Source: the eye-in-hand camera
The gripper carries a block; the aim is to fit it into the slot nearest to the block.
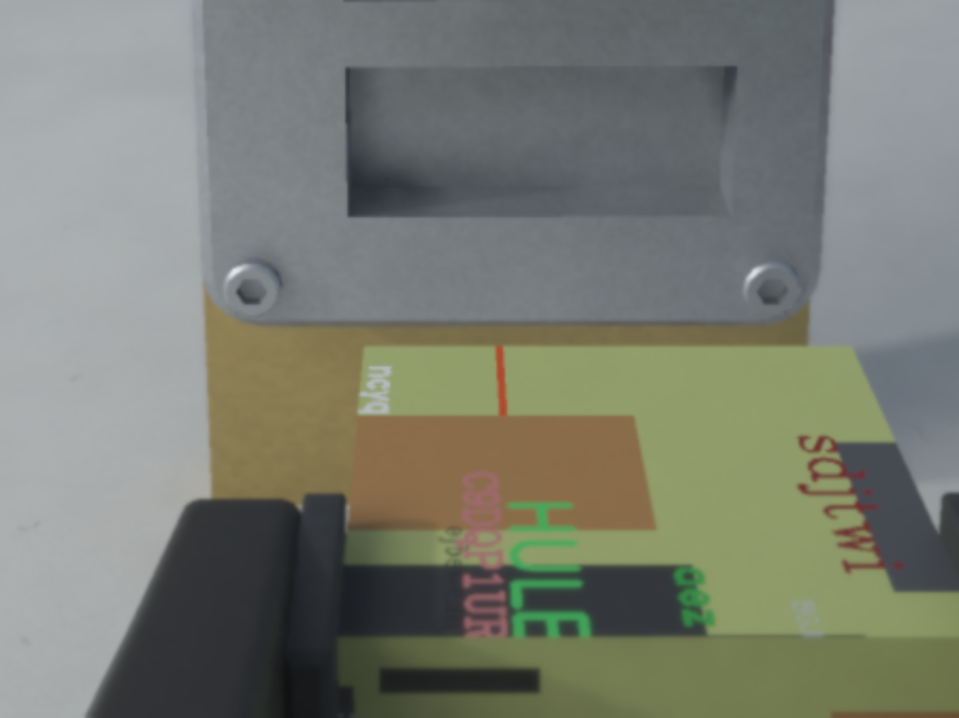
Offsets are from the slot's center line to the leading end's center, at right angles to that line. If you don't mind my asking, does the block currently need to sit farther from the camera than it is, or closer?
farther
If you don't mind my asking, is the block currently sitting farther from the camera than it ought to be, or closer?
closer
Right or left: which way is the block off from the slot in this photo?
It's off to the right.
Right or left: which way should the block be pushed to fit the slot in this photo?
It should be pushed to the left.
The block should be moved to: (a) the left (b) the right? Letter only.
a
